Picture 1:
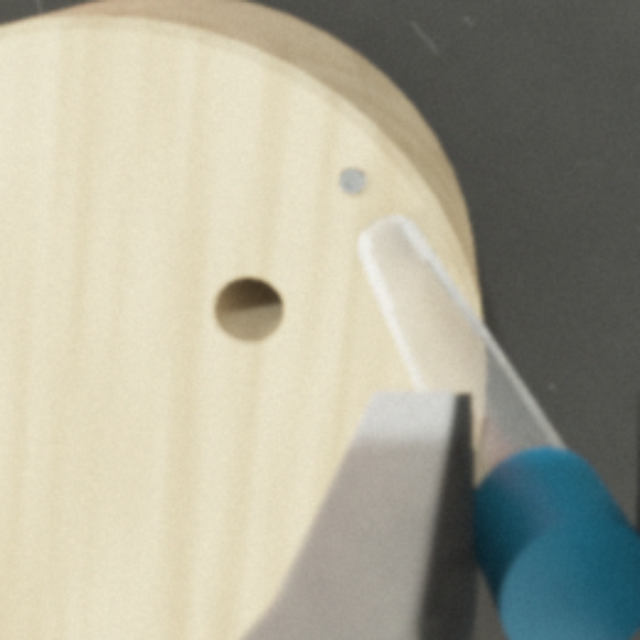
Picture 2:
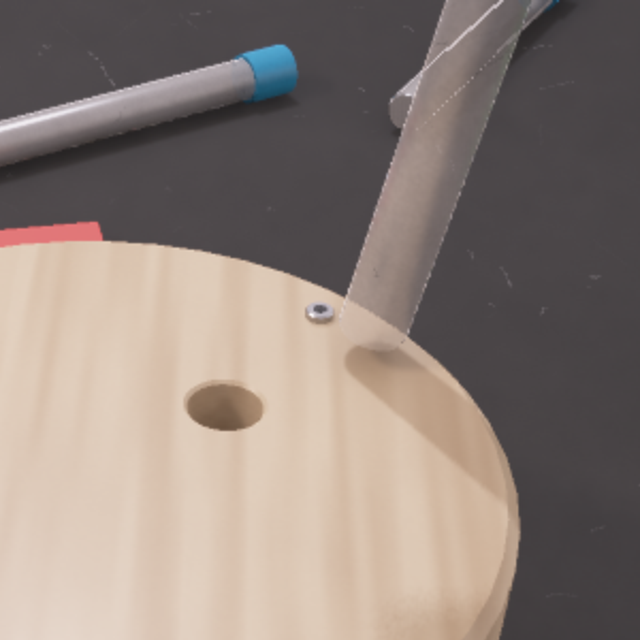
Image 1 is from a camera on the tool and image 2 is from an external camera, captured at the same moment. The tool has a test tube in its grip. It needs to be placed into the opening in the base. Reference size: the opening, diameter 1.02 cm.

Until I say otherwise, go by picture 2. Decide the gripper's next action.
Swing the test tube's tail end 10.1° left and 2.8° to the near side, pivoting on its tip. Move the test tube 1.82 cm left and 1.47 cm to the near side. Then slide it straight in.

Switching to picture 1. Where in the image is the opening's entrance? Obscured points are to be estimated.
(249, 311)

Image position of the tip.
(390, 245)

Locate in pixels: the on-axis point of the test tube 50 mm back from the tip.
(464, 380)

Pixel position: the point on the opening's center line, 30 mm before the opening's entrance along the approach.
(209, 398)

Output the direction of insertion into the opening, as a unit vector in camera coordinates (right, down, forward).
[-0.08, -0.21, 0.97]

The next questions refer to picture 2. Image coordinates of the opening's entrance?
(225, 404)

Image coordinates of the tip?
(371, 332)

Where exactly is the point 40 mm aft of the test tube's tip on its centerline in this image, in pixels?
(468, 57)

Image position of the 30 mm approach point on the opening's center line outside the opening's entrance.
(238, 205)

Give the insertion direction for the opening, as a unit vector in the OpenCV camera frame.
[0.02, 0.75, 0.66]

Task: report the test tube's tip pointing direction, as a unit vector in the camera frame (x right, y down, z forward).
[-0.16, 0.75, 0.64]

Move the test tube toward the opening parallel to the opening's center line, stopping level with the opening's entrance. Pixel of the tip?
(368, 351)

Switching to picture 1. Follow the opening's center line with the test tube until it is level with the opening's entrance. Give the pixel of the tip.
(391, 238)
